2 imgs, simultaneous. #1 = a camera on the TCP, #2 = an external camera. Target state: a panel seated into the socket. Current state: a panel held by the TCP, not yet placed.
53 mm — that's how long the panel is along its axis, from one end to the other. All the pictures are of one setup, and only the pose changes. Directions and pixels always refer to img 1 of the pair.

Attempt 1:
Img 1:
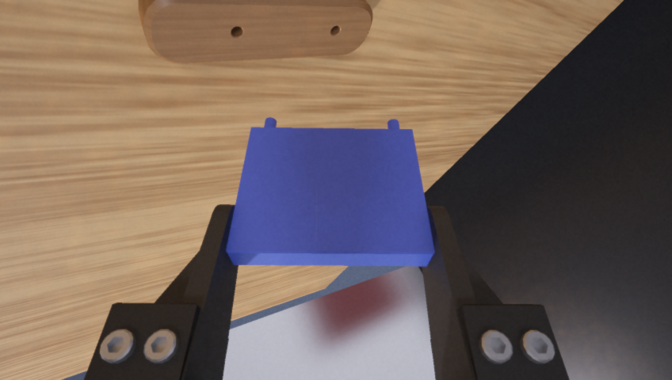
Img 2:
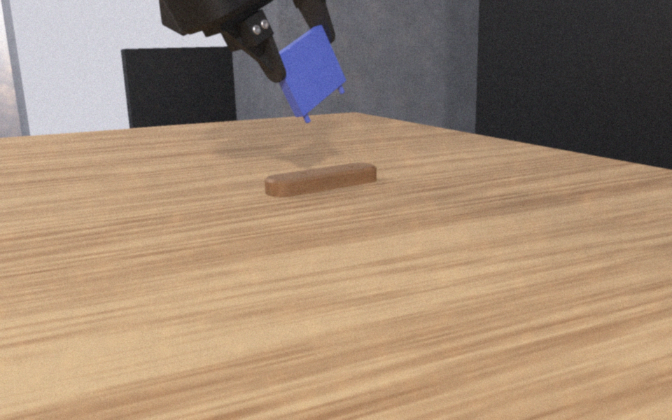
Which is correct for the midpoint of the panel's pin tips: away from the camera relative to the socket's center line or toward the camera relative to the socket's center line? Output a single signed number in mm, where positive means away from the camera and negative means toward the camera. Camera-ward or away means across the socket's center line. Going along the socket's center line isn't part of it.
1
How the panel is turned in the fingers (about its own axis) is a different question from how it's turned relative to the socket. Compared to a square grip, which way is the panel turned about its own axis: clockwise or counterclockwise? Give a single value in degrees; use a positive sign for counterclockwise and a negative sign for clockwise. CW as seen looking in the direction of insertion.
0
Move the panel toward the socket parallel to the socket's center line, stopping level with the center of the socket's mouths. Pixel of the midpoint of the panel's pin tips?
(284, 36)

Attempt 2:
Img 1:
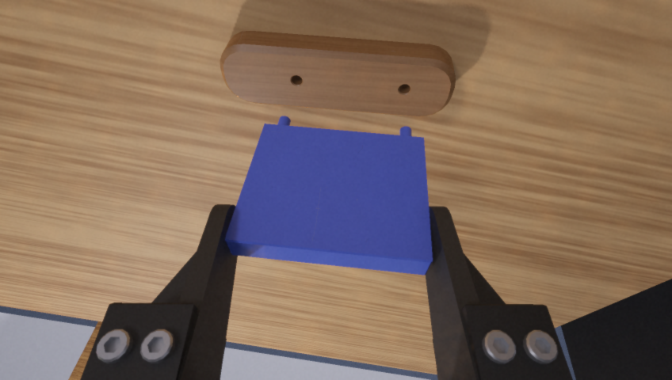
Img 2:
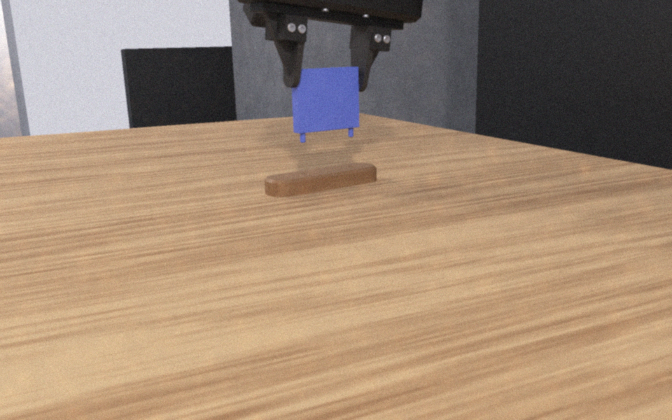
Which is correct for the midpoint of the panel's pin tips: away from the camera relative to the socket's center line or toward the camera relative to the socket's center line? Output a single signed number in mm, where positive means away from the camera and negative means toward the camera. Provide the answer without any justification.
0
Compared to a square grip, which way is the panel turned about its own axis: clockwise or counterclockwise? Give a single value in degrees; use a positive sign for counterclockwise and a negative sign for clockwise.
0
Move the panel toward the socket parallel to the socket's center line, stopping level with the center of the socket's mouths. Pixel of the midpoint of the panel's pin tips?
(350, 85)

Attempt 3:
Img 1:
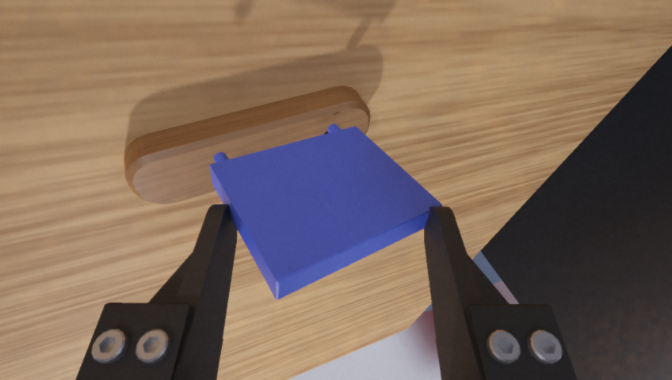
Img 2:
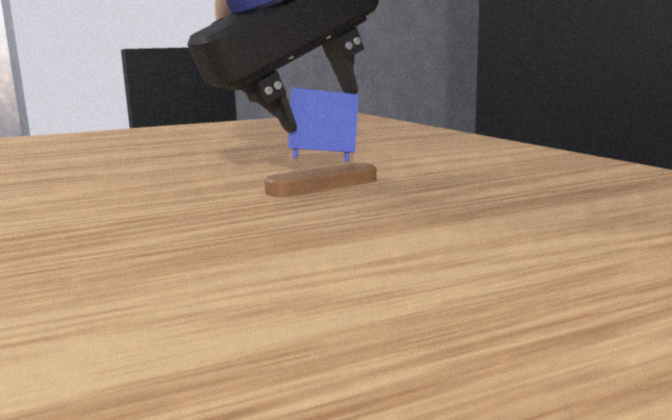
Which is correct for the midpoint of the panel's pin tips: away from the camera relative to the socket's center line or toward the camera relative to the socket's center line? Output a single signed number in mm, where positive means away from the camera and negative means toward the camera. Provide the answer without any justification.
-10
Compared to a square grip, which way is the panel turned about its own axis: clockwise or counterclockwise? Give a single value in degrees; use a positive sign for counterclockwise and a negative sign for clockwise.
-7
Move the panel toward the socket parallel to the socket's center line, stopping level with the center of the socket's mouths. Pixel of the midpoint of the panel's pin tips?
(274, 129)

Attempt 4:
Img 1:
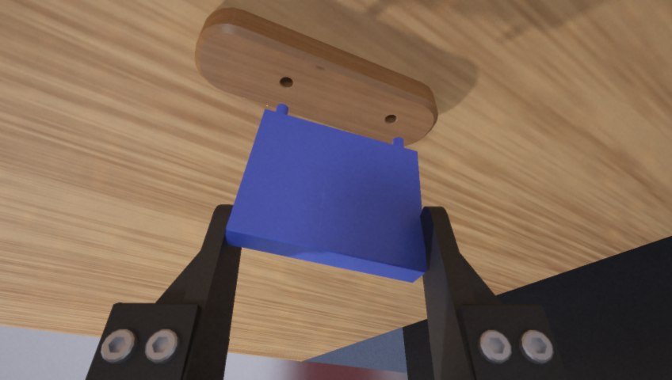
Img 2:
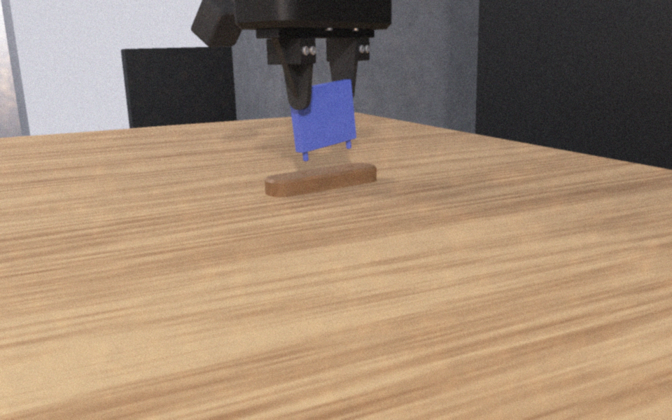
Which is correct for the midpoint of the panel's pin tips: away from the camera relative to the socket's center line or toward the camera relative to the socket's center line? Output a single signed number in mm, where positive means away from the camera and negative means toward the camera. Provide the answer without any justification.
0
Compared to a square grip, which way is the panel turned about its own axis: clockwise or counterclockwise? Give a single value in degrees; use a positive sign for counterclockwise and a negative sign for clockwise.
-16
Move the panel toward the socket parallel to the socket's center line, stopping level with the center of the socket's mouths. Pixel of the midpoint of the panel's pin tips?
(341, 102)

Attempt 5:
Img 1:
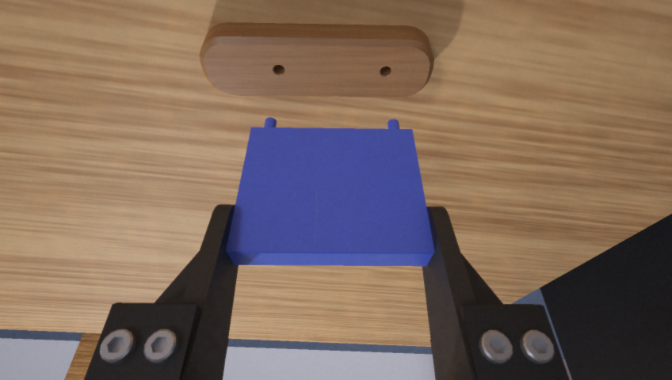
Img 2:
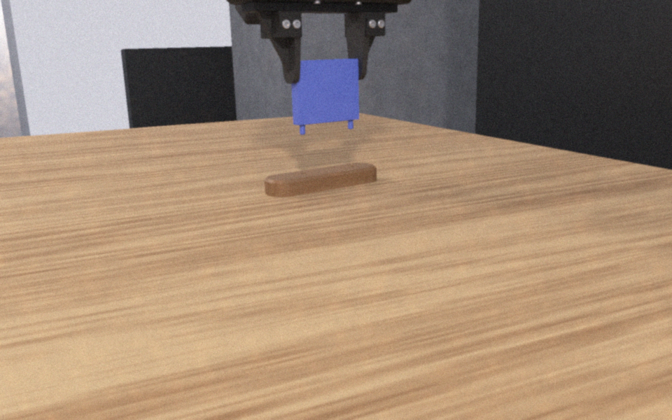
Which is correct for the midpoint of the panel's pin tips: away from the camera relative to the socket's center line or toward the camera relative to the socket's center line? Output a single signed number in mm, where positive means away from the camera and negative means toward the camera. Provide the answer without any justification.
0
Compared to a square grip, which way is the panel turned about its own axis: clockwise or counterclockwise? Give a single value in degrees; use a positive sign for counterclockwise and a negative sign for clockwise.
0
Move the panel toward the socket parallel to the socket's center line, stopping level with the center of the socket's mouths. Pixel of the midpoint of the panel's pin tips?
(332, 70)

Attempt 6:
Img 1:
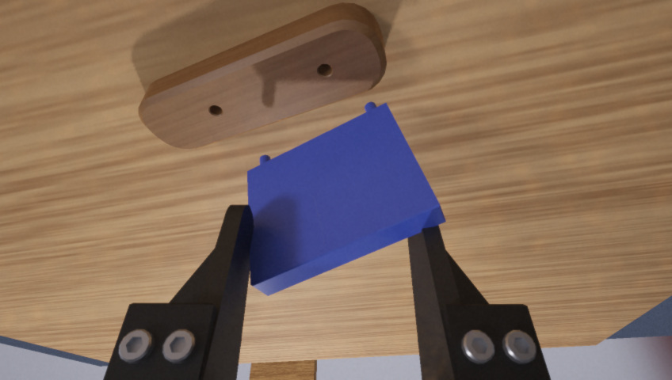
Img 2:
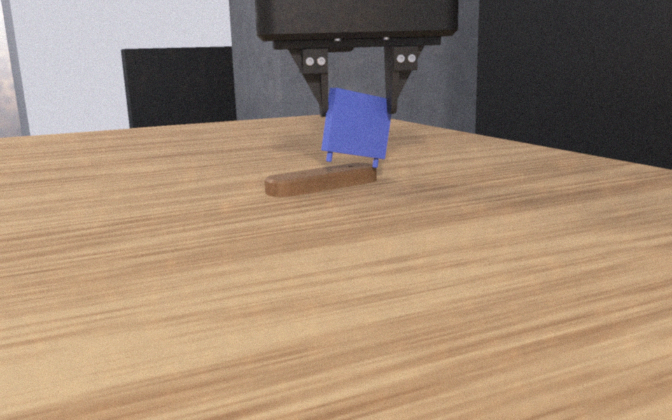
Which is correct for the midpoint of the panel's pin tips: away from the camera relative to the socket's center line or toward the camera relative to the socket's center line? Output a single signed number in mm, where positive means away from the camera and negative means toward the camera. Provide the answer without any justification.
11
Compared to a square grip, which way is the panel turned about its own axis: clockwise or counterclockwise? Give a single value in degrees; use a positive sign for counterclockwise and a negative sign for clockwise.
25
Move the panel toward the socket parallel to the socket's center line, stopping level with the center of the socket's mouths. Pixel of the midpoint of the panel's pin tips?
(316, 122)
